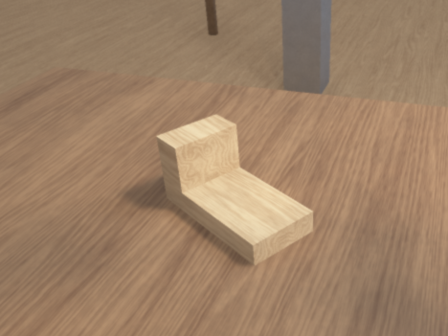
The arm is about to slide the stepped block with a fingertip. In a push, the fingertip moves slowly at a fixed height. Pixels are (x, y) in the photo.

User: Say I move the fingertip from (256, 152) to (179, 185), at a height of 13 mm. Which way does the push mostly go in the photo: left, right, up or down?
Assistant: left

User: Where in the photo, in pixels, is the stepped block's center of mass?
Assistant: (222, 186)

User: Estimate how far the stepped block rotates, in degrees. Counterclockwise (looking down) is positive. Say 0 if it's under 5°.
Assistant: 41
